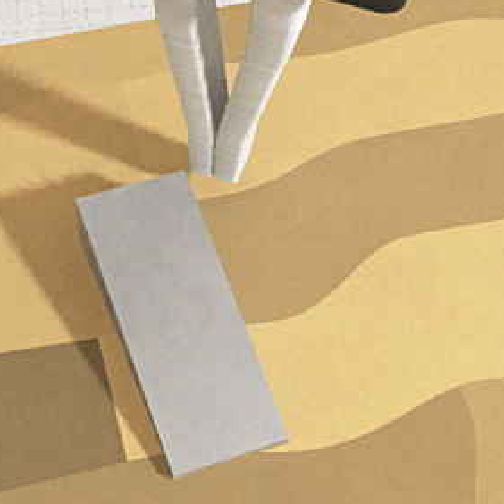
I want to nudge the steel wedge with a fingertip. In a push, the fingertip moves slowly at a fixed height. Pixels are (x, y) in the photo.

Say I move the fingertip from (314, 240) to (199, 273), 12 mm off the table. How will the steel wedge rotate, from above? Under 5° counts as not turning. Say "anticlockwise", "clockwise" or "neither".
neither
